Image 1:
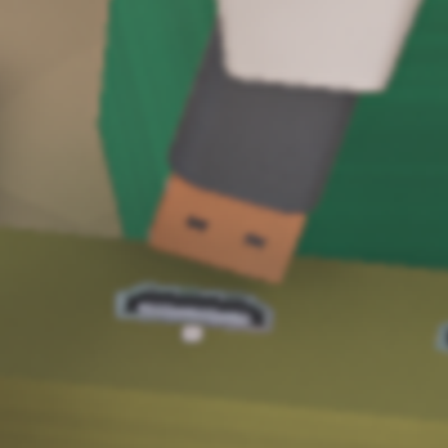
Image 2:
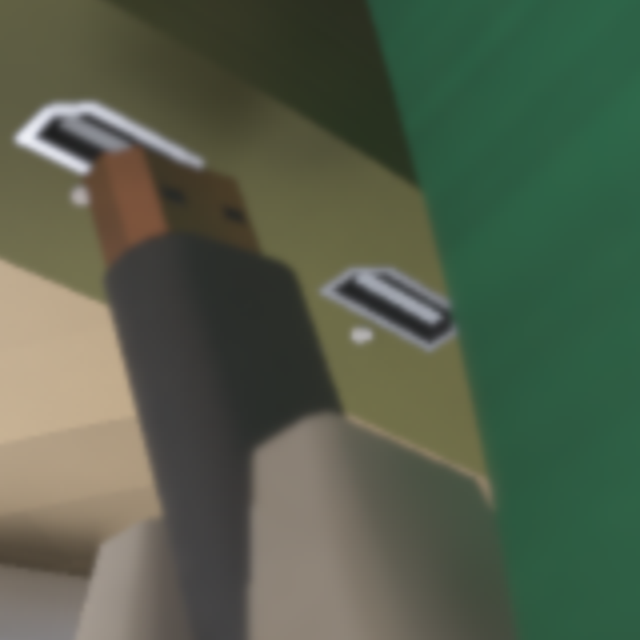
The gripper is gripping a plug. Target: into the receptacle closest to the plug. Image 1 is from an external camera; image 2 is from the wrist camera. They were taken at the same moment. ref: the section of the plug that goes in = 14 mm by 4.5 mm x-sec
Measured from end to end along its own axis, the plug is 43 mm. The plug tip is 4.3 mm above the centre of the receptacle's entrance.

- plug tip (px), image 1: x=214, y=255
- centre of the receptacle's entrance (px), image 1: x=194, y=307
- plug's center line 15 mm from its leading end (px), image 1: x=259, y=134
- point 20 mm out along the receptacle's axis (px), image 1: x=213, y=141
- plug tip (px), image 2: x=170, y=177
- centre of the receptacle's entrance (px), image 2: x=123, y=156
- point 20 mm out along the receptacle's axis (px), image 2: x=135, y=364
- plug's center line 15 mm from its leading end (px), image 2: x=223, y=346
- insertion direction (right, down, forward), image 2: [0.00, -0.86, 0.52]
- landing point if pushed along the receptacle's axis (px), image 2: x=166, y=138
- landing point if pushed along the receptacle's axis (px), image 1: x=210, y=289

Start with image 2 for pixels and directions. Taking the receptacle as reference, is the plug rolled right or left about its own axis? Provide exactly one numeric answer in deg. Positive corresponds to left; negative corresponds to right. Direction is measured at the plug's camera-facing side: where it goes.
0

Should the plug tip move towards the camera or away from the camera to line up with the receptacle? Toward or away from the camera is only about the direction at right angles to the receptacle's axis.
away

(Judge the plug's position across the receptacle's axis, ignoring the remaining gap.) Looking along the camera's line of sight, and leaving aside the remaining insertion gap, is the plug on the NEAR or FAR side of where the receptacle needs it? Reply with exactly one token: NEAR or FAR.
NEAR

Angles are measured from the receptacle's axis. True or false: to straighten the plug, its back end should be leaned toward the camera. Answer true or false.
true

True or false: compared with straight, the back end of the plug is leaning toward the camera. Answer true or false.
false

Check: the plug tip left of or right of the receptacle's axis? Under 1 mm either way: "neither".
right

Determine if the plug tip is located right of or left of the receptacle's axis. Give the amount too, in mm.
3.5 mm right

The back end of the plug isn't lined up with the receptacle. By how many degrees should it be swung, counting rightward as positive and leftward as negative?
-10°

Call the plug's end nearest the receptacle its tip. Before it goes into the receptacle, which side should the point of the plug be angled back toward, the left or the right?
It should be angled back toward the right.
